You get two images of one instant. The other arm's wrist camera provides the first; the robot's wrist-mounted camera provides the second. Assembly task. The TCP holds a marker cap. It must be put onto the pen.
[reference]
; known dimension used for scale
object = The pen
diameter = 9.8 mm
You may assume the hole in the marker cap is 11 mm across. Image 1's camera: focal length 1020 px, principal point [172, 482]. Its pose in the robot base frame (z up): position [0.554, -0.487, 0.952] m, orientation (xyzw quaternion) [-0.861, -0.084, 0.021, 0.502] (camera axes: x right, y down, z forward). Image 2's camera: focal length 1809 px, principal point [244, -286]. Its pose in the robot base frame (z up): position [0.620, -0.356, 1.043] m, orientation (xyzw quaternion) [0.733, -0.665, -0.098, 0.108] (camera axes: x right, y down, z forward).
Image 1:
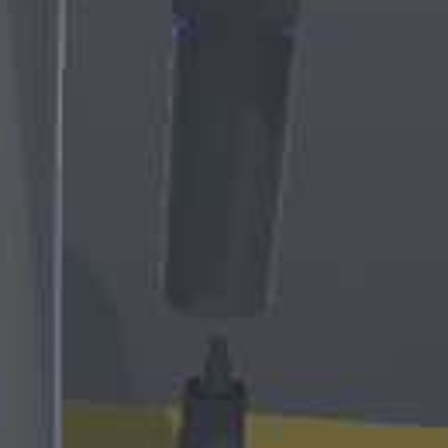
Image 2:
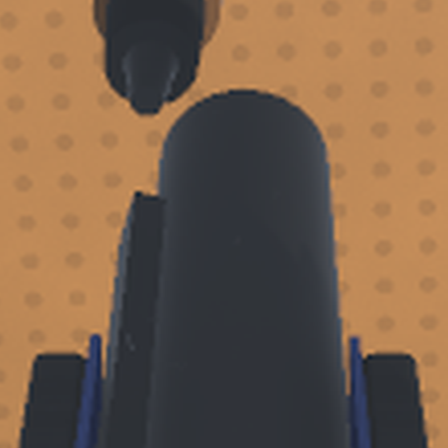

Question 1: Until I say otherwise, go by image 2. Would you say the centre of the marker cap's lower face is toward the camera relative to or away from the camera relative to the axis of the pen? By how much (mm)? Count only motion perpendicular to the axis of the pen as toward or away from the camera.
0.4 mm away
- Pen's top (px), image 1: [219, 340]
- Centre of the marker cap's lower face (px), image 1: [215, 300]
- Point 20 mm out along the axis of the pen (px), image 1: [230, 195]
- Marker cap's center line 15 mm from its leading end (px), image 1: [224, 180]
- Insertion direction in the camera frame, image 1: [-0.05, 0.87, 0.50]
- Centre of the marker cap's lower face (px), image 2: [244, 163]
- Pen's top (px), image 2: [146, 102]
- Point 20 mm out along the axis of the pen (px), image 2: [133, 229]
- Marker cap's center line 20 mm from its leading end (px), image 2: [243, 305]
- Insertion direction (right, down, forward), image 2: [0.00, -0.29, 0.96]
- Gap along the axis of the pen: 8.8 mm
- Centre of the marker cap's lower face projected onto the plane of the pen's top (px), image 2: [244, 111]
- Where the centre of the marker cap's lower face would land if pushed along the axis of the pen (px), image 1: [210, 364]
